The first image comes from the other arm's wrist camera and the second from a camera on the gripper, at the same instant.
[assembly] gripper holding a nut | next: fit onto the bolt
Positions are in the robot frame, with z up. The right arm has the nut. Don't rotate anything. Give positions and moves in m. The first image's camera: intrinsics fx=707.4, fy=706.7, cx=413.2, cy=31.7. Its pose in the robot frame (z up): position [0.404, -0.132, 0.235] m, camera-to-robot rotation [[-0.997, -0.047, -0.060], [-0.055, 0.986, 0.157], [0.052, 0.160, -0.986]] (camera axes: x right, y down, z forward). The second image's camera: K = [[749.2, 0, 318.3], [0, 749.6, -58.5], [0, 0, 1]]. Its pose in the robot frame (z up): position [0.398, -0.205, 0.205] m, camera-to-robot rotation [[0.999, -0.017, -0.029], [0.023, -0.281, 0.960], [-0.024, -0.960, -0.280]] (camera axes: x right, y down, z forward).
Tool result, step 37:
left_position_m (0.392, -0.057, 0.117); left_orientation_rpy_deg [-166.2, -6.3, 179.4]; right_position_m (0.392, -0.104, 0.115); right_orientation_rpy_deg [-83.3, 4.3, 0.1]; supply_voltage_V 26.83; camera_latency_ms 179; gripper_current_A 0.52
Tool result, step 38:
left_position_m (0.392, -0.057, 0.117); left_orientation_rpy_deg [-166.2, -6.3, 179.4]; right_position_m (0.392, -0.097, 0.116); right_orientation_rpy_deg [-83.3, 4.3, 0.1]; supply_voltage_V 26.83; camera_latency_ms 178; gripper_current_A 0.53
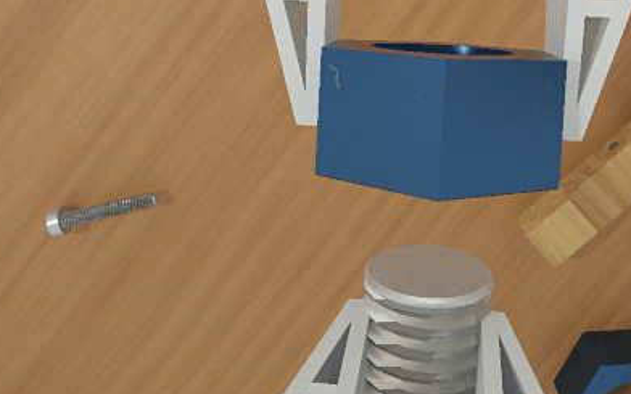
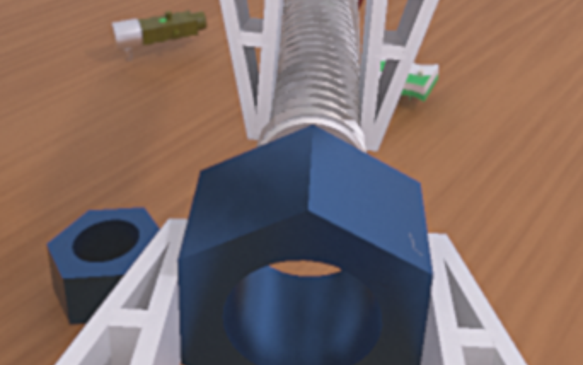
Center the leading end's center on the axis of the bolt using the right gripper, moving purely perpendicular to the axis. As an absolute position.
(0.392, -0.097, 0.114)

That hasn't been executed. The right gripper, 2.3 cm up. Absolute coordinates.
(0.392, -0.097, 0.139)

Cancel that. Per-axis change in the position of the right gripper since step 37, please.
(0.000, 0.007, 0.001)
